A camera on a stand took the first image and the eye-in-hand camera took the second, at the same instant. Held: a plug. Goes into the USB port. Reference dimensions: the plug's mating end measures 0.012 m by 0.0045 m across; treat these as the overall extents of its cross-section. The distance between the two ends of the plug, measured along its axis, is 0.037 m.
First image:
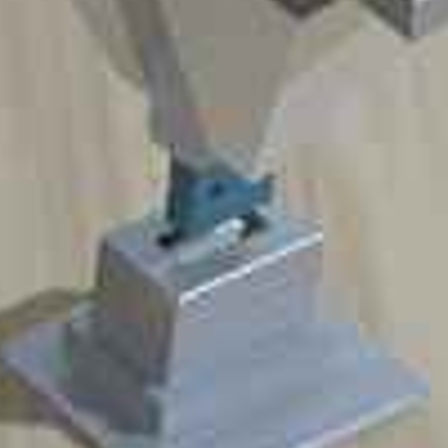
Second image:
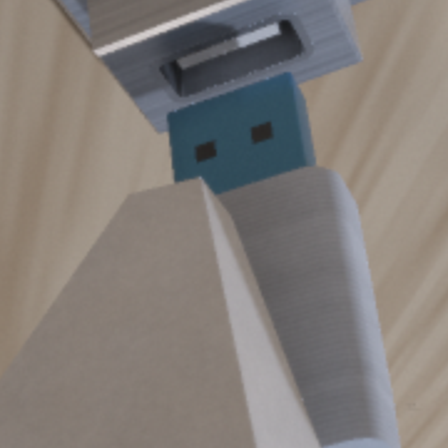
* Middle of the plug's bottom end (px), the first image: (218, 211)
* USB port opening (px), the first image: (212, 233)
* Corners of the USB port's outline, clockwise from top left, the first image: (153, 240), (241, 201), (272, 226), (183, 265)
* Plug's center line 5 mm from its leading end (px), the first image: (221, 176)
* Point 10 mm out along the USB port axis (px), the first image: (222, 162)
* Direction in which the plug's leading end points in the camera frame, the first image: [0.03, 0.74, 0.67]
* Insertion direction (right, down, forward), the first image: [0.01, 0.74, 0.67]
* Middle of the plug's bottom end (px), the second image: (235, 104)
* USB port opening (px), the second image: (232, 59)
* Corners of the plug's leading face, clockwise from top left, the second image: (164, 111), (289, 68), (306, 98), (185, 138)
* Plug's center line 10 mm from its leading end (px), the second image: (248, 196)
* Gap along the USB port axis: 4 mm
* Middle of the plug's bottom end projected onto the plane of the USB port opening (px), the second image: (229, 69)
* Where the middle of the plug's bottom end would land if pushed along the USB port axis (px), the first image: (214, 240)

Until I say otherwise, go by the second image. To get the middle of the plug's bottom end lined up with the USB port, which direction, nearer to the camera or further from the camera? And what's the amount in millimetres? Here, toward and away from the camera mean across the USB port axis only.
Nearer, 1 mm

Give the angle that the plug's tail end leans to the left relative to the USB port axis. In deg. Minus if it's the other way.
+1.5

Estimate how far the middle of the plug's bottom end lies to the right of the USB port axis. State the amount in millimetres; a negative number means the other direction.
0

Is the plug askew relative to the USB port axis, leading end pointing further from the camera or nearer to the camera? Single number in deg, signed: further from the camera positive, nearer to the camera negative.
+0.6
